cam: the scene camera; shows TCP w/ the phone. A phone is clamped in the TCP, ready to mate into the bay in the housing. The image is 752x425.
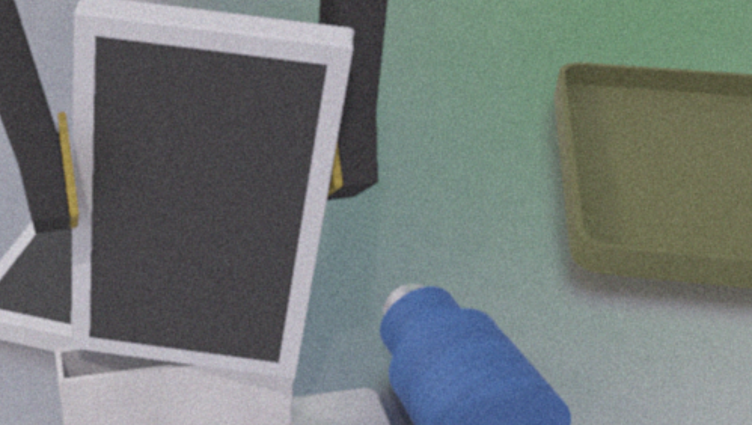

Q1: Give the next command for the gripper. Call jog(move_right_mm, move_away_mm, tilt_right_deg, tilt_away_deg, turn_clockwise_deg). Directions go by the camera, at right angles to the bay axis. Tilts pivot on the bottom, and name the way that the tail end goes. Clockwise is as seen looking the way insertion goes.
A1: jog(-2.8, 4.7, -5, -1, -17)
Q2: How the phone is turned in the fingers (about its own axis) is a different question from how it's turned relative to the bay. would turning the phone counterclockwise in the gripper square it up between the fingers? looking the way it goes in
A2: yes
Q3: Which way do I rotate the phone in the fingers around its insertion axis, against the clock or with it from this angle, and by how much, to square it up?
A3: Against the clock, 17°
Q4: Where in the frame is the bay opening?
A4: (174, 350)
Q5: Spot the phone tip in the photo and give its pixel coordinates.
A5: (184, 353)
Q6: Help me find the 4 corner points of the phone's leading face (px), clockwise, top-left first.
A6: (80, 329), (293, 358), (292, 377), (74, 348)
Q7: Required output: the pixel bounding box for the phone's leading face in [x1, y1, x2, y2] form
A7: [74, 329, 293, 377]
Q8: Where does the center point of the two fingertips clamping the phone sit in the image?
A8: (202, 208)
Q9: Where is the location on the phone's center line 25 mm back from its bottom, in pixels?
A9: (191, 280)
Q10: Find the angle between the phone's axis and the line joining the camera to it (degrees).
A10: 50
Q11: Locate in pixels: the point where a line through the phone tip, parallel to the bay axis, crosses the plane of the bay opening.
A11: (185, 361)
